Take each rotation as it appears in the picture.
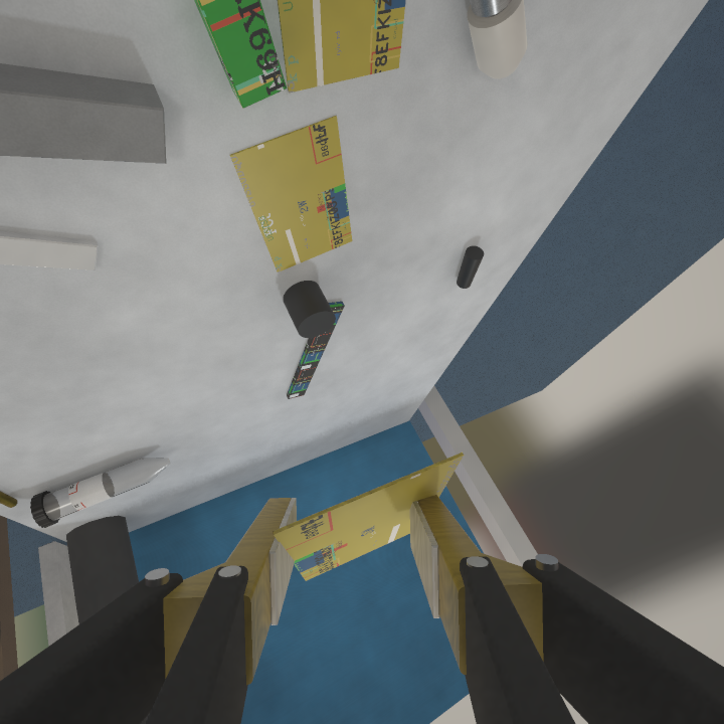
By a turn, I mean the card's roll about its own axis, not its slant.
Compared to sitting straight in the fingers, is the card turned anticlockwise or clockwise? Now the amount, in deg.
21° anticlockwise
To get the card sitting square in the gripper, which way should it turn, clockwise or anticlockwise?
clockwise
